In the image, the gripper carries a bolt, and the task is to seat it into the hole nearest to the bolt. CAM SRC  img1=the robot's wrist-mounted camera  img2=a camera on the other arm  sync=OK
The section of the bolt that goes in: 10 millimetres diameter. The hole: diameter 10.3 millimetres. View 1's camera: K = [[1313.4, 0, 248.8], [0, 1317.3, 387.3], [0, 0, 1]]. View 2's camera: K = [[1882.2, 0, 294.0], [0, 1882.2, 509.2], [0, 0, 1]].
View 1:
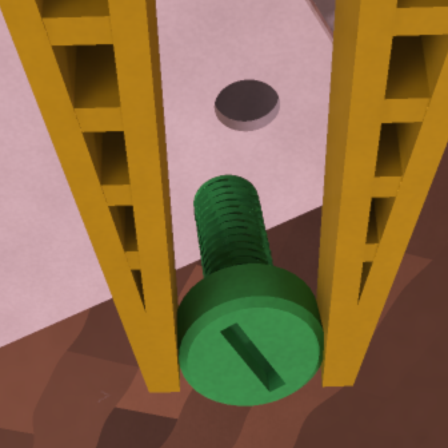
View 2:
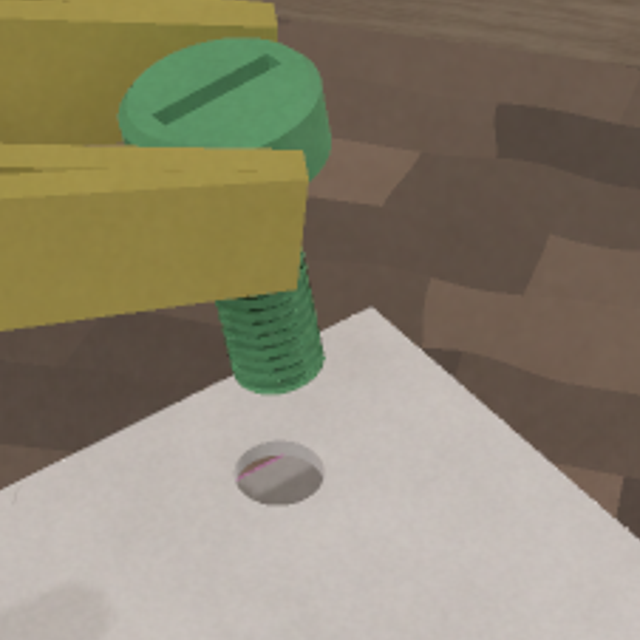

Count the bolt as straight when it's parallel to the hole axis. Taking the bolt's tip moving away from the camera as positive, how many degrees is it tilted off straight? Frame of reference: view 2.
-1.9°

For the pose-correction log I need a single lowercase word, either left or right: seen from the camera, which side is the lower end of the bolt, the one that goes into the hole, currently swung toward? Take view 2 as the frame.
right

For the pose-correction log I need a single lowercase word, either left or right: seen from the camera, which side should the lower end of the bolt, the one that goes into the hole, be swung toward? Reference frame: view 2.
left

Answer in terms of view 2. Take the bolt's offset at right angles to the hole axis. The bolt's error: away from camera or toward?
Toward the camera.

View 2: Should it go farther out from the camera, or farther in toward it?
Farther out from the camera, 4.6 mm.
